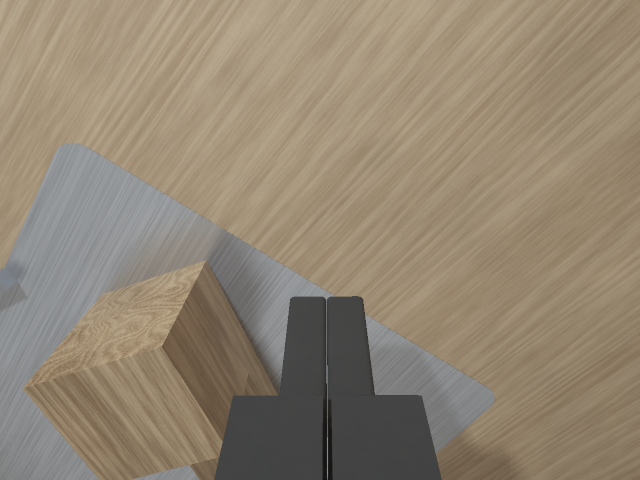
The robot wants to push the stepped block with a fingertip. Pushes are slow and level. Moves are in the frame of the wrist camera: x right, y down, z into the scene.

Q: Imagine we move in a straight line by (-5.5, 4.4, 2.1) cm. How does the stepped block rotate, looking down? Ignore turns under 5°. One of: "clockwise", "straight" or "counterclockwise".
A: straight

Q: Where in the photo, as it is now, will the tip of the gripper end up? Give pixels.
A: (195, 407)

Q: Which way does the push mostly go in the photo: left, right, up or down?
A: left

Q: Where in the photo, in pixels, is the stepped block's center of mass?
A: (183, 386)
